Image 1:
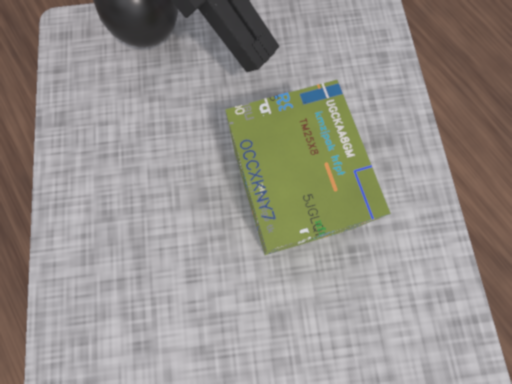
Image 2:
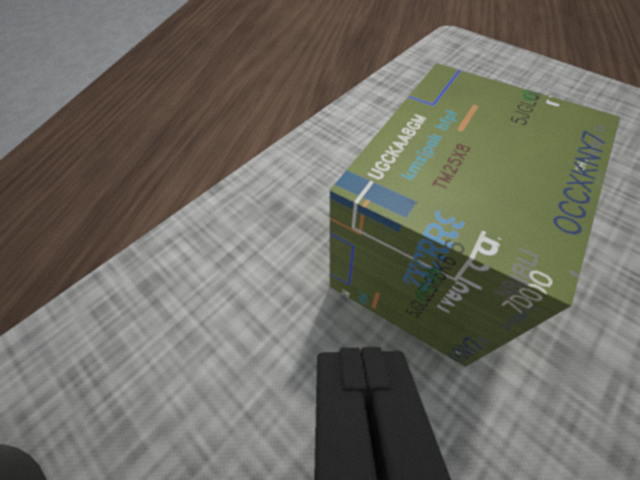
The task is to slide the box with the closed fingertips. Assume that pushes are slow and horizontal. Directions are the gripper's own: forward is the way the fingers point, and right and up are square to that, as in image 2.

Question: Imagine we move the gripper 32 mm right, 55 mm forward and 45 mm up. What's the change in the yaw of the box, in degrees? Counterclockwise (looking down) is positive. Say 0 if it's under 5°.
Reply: -8
